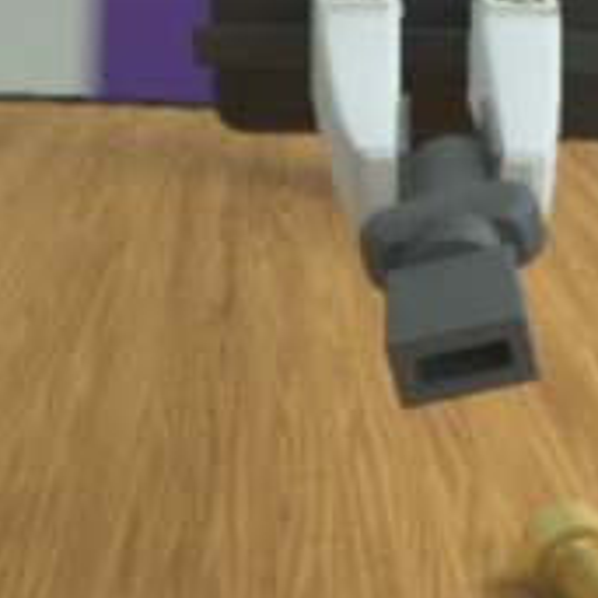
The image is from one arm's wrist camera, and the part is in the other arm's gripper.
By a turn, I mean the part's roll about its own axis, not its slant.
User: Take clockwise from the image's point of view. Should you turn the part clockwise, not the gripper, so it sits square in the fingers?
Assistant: yes

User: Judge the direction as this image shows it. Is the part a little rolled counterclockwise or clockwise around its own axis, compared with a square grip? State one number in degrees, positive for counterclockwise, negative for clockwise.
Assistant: +16

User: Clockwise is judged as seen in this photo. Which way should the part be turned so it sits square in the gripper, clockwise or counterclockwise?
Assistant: clockwise

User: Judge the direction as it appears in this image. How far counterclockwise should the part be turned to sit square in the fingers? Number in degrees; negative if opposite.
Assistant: -16
